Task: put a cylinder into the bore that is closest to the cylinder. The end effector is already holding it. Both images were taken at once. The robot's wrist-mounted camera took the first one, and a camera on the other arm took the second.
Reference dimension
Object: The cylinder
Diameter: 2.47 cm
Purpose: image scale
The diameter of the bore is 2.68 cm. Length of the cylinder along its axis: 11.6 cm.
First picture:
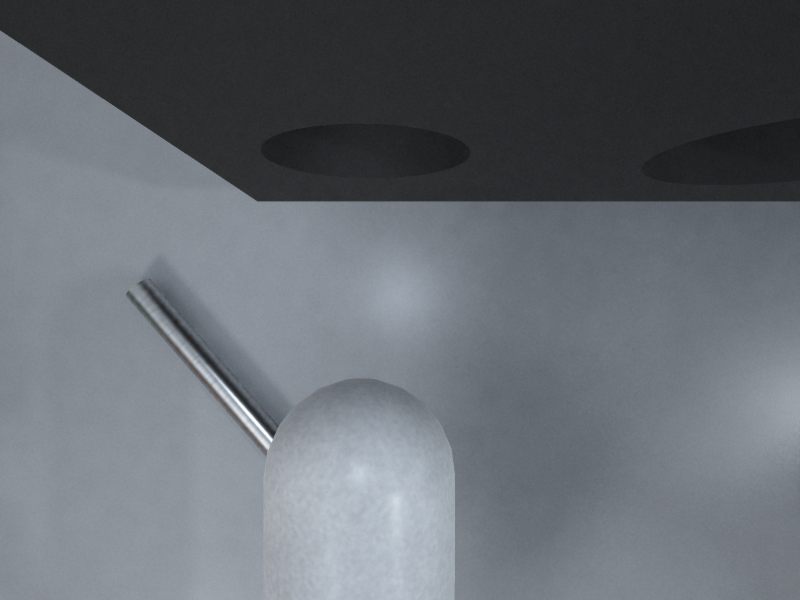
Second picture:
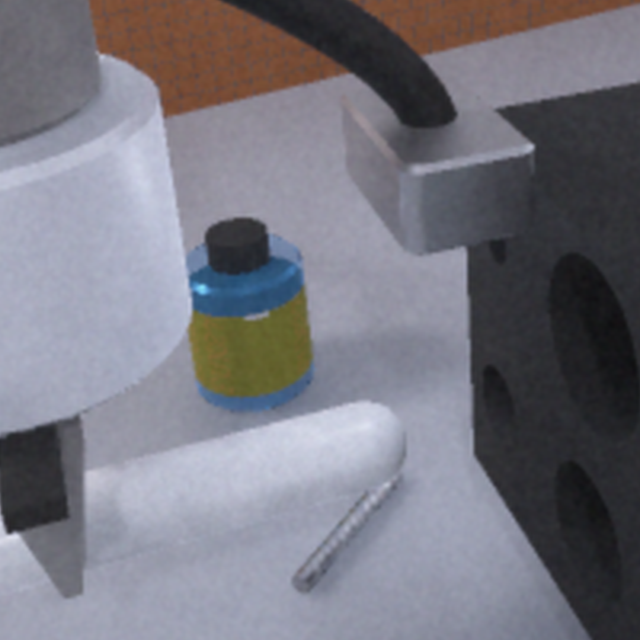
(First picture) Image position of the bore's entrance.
[366, 156]

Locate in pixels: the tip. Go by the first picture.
[360, 381]

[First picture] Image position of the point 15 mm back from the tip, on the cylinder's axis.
[360, 495]

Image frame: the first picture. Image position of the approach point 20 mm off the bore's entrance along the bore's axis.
[366, 310]

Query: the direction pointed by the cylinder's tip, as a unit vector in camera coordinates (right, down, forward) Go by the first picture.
[0.00, -1.00, -0.01]

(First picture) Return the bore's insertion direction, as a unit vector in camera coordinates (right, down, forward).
[0.00, -1.00, -0.01]

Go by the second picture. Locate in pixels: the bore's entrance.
[499, 409]

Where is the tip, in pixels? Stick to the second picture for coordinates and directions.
[404, 434]

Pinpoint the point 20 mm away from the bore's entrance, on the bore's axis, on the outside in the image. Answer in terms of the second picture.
[435, 426]

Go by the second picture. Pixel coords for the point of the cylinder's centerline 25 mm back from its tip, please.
[318, 457]

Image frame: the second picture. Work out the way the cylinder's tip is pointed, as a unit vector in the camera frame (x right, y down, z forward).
[0.93, -0.20, 0.32]

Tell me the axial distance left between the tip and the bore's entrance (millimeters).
29.2

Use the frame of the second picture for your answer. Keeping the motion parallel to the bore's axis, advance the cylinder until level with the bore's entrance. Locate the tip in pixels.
[498, 408]

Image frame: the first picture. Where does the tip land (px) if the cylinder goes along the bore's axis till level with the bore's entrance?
[360, 157]

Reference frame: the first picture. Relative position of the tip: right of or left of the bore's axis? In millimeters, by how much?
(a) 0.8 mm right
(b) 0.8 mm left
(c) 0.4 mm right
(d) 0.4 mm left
b

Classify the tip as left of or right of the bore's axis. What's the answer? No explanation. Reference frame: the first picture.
Left

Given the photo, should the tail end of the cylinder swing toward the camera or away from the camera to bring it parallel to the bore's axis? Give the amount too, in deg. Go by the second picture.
0°

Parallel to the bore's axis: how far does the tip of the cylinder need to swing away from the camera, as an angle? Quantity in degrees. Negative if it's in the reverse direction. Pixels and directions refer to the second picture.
0
